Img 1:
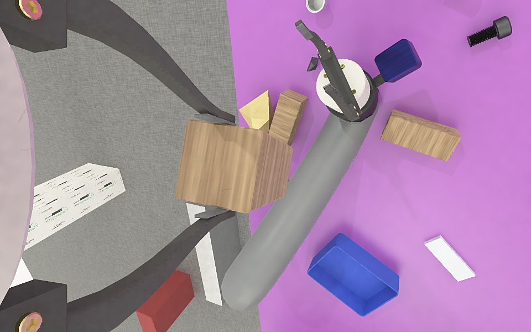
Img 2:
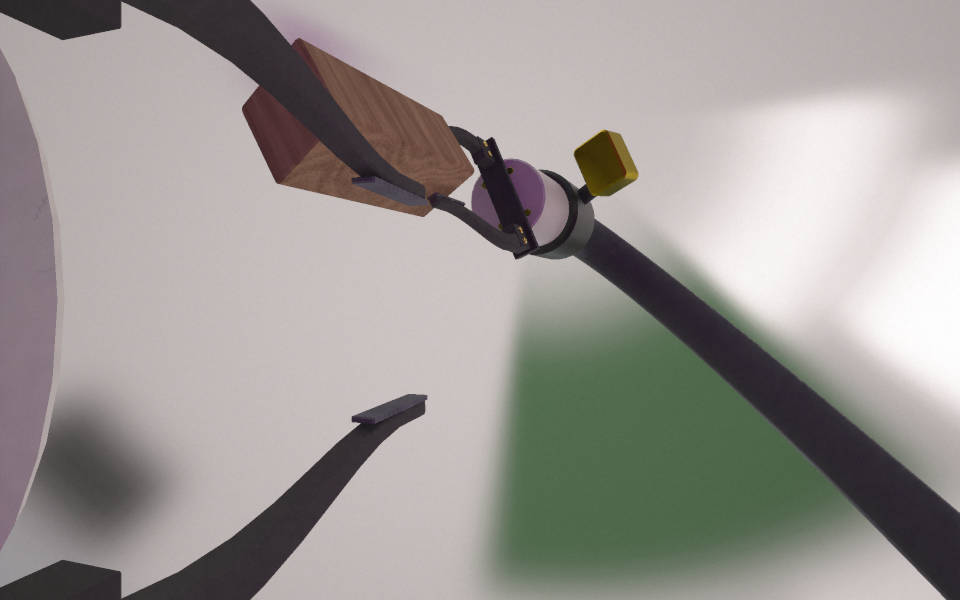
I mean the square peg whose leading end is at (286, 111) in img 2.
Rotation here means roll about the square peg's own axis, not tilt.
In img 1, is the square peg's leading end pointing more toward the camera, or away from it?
away
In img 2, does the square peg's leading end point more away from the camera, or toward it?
toward
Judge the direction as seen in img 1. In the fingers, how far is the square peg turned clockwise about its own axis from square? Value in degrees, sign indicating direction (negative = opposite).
10
